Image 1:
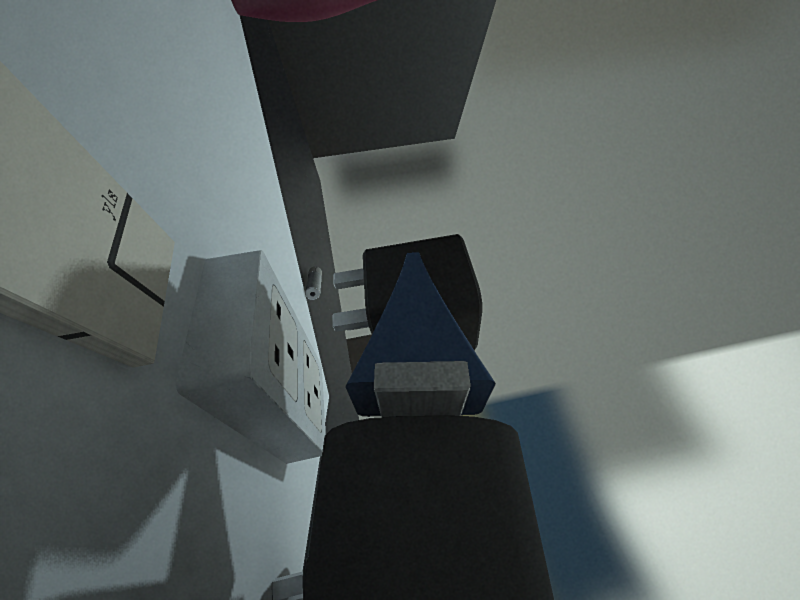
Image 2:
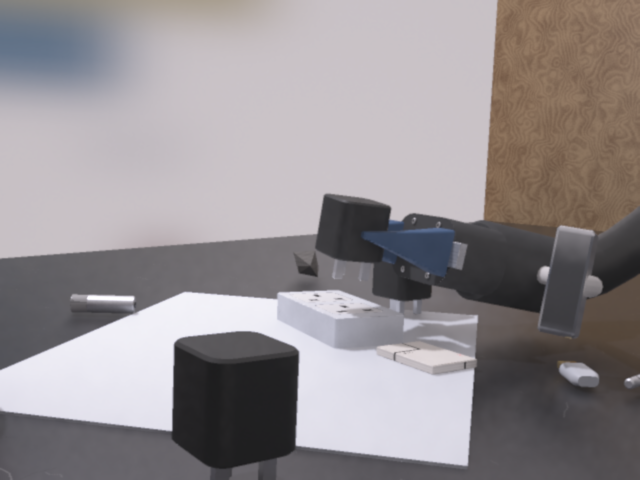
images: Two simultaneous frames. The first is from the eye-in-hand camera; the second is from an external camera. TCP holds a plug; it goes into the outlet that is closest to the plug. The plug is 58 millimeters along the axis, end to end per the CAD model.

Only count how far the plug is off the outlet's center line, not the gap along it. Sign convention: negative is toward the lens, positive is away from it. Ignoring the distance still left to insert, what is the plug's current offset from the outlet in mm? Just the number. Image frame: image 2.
-7.1

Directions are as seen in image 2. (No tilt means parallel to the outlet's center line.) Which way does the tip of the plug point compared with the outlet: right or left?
Left

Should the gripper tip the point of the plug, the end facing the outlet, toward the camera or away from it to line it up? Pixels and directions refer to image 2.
Toward the camera

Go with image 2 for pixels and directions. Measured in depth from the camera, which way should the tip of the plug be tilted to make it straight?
Toward the camera

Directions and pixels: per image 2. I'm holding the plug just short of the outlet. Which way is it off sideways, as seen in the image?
Left.

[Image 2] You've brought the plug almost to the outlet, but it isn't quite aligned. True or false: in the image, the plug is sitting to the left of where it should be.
True

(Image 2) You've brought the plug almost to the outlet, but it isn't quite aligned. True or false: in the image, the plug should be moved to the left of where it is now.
False
